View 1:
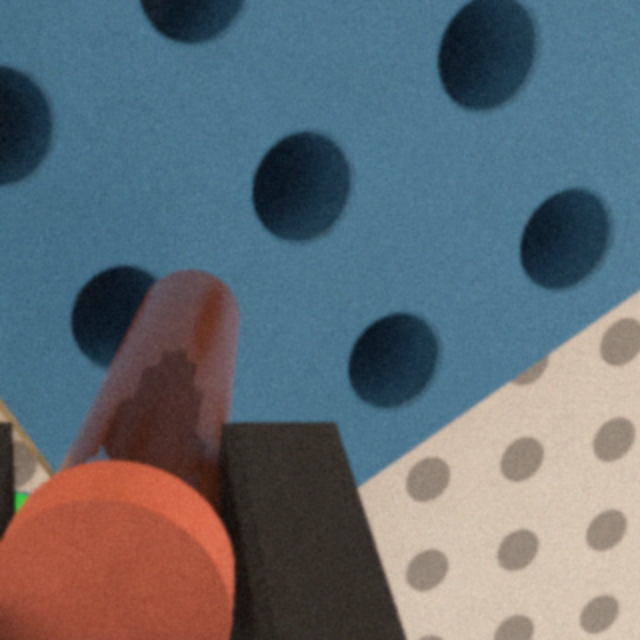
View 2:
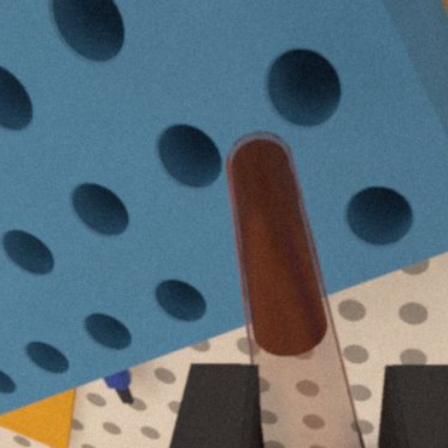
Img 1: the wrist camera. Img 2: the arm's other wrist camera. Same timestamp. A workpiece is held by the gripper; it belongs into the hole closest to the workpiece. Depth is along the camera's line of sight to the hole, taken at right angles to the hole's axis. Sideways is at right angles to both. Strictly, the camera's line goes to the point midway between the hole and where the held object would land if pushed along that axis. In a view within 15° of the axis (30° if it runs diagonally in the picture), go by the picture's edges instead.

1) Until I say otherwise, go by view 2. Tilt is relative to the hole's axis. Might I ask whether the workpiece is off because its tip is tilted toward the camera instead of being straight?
No

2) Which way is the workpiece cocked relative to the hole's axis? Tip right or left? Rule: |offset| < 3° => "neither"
Left

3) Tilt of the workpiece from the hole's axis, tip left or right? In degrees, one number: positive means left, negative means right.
+19

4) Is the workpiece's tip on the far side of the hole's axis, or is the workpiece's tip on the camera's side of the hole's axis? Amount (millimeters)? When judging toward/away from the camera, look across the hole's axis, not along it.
Far side, 6 mm

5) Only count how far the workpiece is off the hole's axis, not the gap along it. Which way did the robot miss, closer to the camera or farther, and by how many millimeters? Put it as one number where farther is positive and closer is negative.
+6 mm
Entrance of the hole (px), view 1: (122, 319)
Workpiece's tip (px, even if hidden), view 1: (189, 318)
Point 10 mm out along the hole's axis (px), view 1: (139, 333)
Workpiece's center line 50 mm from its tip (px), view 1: (156, 432)
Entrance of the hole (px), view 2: (303, 90)
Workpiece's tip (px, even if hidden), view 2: (259, 162)
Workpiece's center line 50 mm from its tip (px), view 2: (291, 334)
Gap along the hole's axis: 22 mm
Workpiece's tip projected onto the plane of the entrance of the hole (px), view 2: (286, 110)
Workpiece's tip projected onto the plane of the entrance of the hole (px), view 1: (146, 289)

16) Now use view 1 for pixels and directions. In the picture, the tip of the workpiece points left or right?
right

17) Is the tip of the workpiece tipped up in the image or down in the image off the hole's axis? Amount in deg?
Up, 1°

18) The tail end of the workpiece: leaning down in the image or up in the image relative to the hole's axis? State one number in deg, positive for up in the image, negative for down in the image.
-1
